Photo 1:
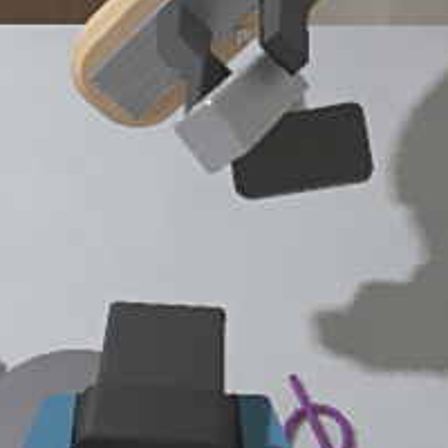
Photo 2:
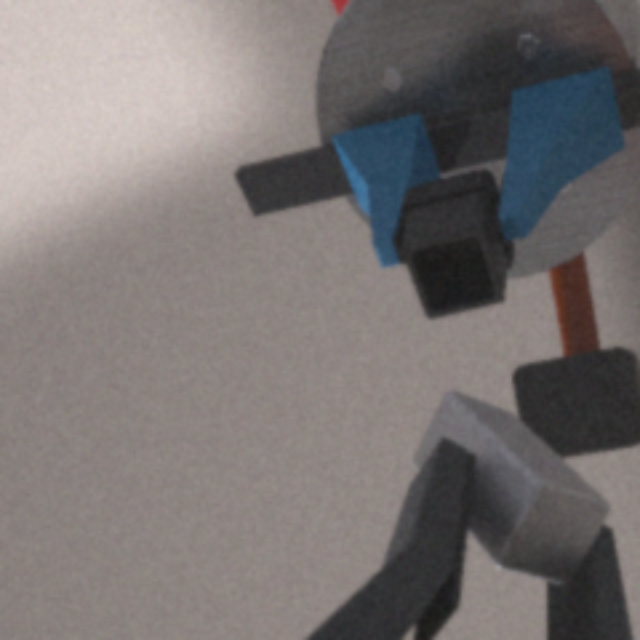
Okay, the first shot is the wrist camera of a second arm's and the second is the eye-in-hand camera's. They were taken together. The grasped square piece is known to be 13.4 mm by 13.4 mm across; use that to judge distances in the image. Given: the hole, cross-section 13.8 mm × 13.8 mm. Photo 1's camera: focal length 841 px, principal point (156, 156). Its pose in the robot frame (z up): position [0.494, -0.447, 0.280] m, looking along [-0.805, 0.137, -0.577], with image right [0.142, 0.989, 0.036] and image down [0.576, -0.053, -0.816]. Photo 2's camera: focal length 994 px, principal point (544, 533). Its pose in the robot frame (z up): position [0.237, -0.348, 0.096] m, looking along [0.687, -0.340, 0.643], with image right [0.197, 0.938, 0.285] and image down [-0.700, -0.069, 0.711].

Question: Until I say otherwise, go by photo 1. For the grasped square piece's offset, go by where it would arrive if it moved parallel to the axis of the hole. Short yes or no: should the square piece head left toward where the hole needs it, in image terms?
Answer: Yes
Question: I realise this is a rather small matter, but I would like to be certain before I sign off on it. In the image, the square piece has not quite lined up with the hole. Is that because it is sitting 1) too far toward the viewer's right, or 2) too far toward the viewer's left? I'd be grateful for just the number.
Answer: 1
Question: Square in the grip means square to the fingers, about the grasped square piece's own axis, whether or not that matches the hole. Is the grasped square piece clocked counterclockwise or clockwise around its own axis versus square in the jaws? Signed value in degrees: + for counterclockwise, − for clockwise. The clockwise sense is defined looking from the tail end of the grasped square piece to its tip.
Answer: 5
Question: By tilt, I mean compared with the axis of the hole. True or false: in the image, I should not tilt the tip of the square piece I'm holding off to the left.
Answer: True
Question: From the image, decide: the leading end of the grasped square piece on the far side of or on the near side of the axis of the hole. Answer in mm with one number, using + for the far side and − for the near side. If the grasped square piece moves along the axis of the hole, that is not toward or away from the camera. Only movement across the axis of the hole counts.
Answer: 0.2
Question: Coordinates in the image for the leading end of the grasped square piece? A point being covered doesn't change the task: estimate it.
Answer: (208, 139)
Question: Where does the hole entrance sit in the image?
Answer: (167, 342)
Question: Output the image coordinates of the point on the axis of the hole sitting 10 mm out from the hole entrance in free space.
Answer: (171, 296)
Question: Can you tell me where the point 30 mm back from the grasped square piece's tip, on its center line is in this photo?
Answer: (271, 79)
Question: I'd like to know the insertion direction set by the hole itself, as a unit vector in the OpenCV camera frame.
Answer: [-0.08, 0.57, -0.82]
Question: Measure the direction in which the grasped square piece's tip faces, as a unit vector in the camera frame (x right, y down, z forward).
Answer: [-0.53, 0.48, -0.70]
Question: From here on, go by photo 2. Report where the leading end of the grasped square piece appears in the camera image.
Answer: (462, 437)
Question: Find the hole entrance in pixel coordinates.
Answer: (454, 275)
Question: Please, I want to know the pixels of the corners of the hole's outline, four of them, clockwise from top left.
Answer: (409, 252), (476, 235), (496, 297), (432, 312)
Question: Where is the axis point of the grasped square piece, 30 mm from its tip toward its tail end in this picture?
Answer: (551, 531)
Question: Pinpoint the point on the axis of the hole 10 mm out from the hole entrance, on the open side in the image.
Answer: (451, 299)
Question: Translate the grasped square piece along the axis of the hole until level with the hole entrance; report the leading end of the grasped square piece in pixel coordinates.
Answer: (476, 267)
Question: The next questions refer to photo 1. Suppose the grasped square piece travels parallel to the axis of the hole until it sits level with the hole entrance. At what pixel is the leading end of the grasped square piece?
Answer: (198, 346)
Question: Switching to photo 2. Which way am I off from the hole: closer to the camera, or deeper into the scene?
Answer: Closer to the camera.
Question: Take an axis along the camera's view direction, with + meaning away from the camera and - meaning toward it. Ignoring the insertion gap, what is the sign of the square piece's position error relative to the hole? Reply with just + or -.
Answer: -
